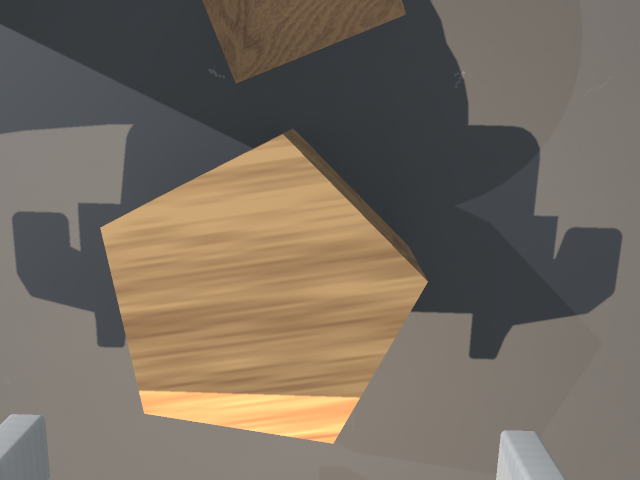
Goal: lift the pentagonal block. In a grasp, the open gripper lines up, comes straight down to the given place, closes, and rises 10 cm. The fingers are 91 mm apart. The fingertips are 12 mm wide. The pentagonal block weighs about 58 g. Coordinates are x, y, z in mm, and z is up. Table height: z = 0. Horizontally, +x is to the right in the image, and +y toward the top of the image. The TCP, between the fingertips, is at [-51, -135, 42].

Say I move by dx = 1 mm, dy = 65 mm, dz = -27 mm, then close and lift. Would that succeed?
No
